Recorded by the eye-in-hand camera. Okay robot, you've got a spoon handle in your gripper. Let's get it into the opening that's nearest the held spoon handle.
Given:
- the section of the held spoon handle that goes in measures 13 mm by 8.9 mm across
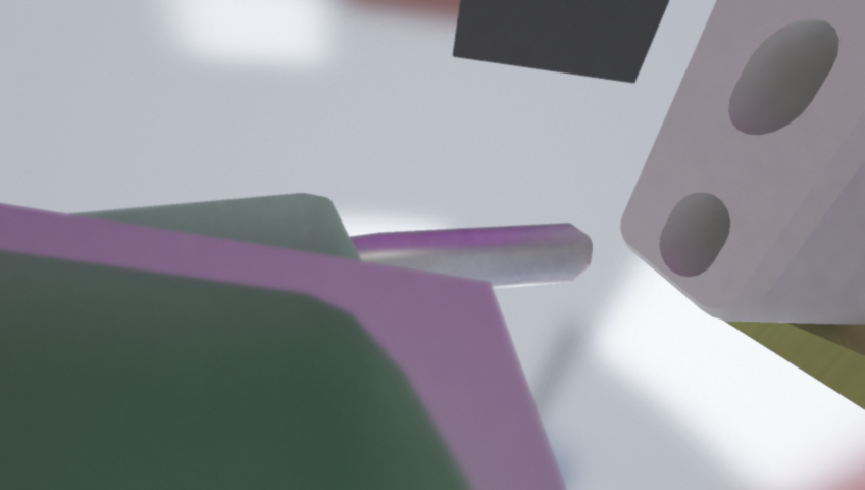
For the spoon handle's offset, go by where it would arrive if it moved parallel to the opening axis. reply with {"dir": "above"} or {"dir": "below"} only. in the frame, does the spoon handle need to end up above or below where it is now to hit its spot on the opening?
{"dir": "above"}
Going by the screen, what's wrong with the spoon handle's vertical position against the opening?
It's low
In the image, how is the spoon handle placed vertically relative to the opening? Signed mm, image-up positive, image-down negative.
-5.3 mm
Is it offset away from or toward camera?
Away
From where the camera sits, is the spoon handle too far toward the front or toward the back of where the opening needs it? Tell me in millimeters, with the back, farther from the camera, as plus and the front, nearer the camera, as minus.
+1.6 mm
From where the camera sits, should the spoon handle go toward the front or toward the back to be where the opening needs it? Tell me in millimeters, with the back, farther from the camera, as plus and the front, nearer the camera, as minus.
-1.6 mm
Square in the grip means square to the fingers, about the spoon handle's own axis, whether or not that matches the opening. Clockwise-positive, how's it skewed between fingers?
-14°
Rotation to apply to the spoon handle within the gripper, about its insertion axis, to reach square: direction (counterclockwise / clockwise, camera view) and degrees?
clockwise, 14°
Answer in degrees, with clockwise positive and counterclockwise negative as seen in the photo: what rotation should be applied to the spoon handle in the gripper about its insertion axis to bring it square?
+14°
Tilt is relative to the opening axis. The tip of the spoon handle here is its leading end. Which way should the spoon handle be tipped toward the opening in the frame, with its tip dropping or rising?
dropping
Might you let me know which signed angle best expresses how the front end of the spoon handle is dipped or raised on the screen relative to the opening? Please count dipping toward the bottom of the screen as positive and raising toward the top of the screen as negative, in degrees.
-7°
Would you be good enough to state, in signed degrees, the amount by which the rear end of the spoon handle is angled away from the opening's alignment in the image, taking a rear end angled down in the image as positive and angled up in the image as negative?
+7°
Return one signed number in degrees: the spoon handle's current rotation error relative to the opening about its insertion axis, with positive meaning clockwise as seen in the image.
-14
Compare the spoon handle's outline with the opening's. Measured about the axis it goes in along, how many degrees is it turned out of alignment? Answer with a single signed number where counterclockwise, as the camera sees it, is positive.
+14 degrees
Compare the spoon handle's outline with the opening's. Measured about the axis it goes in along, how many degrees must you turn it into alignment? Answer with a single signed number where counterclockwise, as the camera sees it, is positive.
-14 degrees
